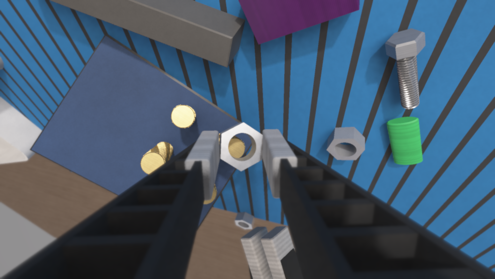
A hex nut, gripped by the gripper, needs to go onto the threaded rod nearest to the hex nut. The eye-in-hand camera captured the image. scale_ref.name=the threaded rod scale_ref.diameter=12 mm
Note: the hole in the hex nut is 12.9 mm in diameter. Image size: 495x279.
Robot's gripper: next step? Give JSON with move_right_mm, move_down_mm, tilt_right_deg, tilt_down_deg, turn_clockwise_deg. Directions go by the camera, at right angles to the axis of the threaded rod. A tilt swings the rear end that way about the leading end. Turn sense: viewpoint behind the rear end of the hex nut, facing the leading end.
{"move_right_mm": -1.2, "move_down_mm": 2.9, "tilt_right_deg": 0, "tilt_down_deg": 2, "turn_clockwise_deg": 0}
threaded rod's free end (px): [234, 148]
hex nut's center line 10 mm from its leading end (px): [242, 146]
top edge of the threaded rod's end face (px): [234, 137]
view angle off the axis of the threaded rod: 11 deg
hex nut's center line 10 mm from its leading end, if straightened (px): [242, 147]
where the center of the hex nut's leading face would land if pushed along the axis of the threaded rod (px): [236, 143]
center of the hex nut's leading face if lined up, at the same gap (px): [236, 150]
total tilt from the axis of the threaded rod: 2 deg
